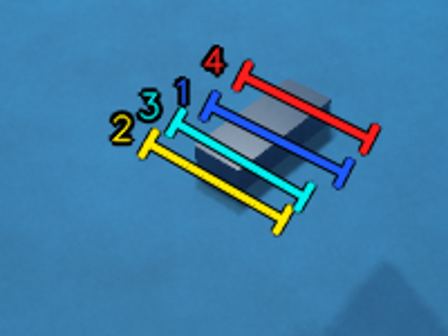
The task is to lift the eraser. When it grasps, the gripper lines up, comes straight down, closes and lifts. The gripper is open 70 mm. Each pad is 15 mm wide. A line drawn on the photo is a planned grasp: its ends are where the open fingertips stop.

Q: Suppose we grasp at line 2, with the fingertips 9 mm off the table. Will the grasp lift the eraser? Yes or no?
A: No
